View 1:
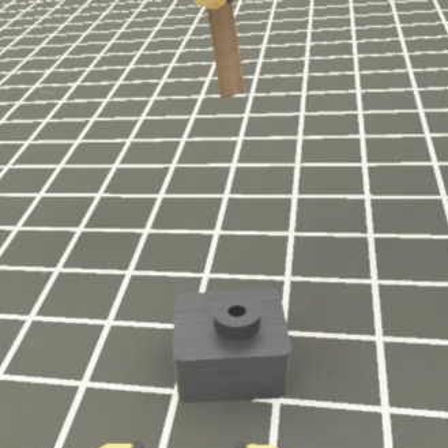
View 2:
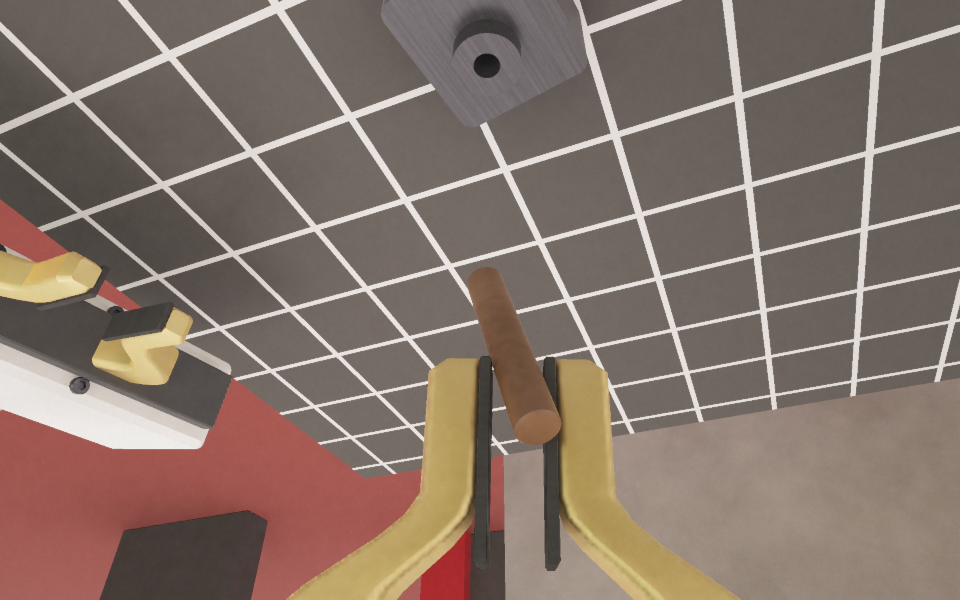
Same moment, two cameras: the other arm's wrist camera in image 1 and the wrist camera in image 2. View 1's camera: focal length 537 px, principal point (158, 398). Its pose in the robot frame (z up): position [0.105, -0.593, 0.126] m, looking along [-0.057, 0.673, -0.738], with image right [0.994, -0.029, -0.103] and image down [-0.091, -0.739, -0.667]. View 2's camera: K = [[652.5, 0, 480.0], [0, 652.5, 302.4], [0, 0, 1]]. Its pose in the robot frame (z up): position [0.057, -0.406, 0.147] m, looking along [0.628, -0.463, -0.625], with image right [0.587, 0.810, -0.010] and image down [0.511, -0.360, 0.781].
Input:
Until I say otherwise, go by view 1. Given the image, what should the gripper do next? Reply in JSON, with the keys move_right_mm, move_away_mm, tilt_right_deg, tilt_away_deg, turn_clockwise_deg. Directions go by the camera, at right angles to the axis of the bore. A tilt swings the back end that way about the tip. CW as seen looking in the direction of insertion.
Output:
{"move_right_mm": 1.3, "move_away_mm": -0.6, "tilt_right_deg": 9, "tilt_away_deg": -18, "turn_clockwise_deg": 0}
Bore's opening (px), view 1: (237, 311)
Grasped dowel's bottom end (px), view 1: (232, 95)
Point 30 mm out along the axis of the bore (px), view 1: (237, 229)
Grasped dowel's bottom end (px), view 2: (484, 281)
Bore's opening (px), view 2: (486, 66)
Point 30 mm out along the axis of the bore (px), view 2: (486, 150)
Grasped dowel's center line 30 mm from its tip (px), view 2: (530, 408)
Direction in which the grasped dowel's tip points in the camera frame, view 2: [-0.19, -0.55, 0.81]
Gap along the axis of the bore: 65 mm
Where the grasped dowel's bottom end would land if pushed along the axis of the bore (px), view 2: (486, 60)
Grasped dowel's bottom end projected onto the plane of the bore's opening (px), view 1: (232, 310)
